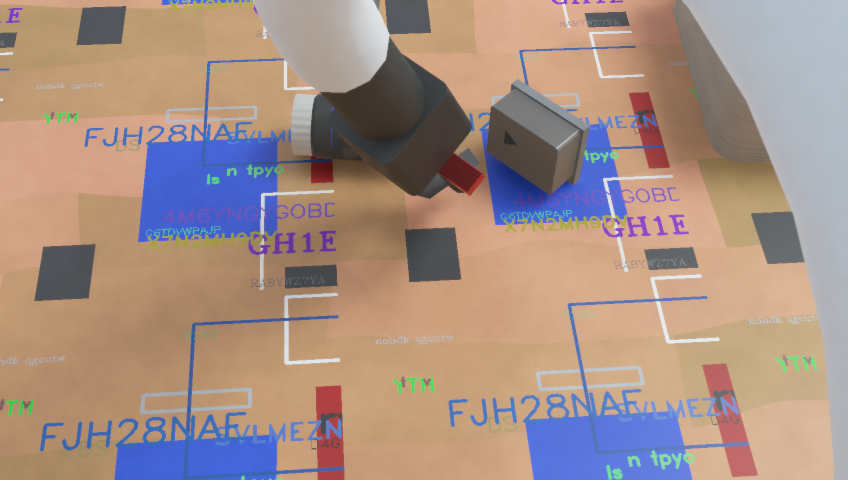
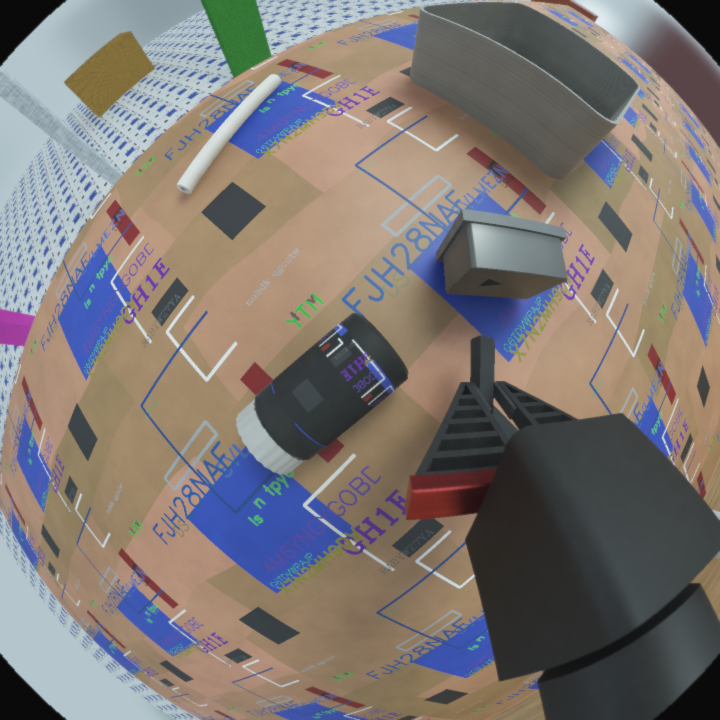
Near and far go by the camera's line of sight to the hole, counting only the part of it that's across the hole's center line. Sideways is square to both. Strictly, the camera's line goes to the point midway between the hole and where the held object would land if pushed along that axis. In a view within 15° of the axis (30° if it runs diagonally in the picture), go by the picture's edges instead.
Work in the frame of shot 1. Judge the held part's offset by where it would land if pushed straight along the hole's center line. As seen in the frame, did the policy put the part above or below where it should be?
Above
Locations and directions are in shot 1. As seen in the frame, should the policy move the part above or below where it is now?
Below
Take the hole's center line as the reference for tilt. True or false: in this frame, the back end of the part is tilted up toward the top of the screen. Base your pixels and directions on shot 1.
True
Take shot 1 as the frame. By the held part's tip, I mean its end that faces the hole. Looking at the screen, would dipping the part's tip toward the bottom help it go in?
No
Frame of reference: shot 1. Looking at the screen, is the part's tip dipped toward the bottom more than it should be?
Yes
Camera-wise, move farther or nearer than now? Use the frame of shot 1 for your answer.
Nearer
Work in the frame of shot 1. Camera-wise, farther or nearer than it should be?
Farther
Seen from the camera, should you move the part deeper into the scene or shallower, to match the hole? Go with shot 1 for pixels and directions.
Shallower
